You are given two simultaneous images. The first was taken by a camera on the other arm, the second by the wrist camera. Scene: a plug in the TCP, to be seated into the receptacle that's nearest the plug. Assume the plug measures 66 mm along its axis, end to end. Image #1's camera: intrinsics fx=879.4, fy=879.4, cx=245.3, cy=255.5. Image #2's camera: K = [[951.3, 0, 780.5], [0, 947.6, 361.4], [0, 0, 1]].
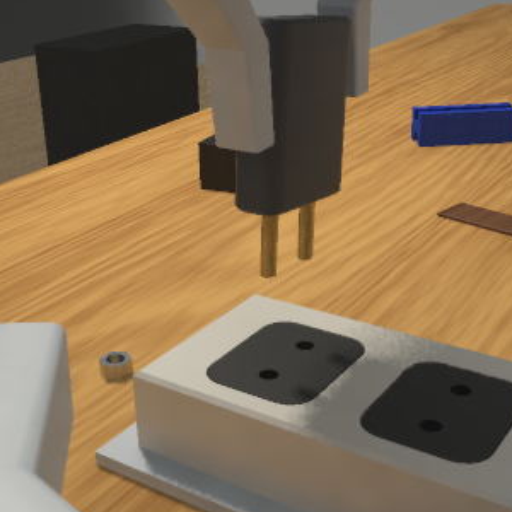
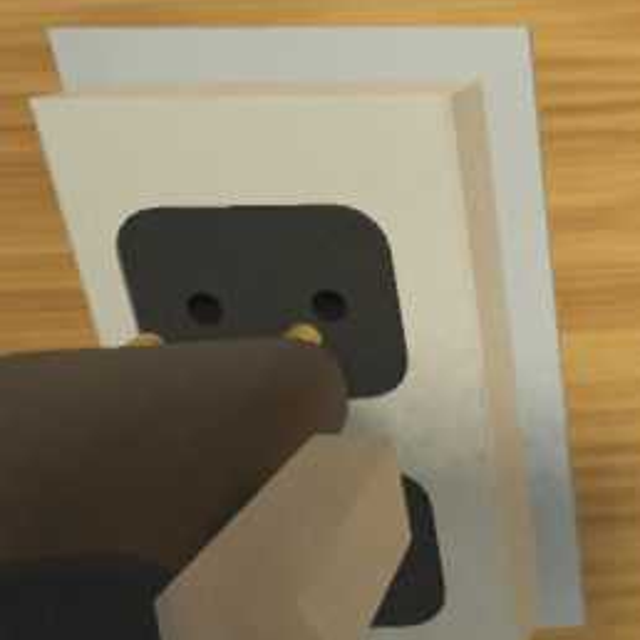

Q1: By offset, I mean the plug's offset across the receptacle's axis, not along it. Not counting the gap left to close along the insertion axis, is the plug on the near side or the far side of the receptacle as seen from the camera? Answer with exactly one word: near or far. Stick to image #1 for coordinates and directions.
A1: far
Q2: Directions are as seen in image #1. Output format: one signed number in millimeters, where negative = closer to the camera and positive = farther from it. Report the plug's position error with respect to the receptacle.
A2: 6.6
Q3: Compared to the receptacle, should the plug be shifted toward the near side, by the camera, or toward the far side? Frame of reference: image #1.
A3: Toward the near side, 6.6 mm.
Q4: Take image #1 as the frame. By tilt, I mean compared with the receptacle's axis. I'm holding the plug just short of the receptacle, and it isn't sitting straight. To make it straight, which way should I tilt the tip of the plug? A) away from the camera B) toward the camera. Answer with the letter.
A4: A
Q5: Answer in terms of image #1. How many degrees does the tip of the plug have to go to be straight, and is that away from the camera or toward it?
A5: 5.2°, away from the camera
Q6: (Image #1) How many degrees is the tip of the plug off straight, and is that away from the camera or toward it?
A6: 5.2°, toward the camera
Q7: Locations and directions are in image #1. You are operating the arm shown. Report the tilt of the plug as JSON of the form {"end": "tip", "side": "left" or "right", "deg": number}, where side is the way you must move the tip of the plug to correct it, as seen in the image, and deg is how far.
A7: {"end": "tip", "side": "right", "deg": 2.9}
